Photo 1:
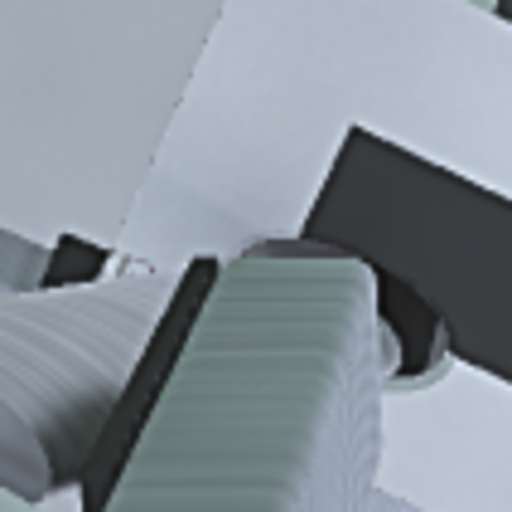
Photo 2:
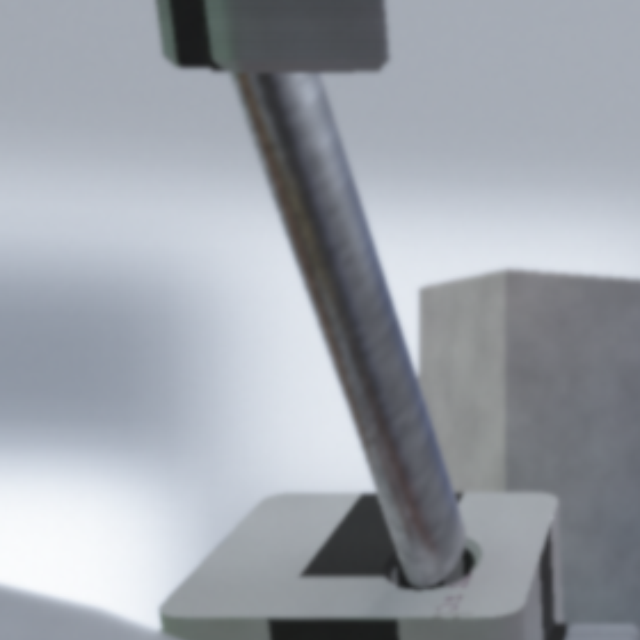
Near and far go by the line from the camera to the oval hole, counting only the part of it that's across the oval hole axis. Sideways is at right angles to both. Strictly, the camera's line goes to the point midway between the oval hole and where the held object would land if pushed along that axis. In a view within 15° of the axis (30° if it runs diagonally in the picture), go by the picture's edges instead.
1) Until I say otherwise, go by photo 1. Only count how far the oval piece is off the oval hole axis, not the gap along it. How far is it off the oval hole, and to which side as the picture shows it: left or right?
1.6 mm to the left
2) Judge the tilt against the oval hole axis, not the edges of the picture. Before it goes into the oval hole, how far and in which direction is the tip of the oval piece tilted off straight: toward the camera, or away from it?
11.4° away from the camera
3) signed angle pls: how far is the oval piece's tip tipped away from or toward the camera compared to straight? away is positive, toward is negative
+11.4°
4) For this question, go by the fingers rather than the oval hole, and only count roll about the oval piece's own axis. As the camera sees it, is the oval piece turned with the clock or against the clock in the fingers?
with
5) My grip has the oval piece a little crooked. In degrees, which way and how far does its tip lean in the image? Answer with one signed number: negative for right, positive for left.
-11.8°
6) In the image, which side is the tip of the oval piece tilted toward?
Right
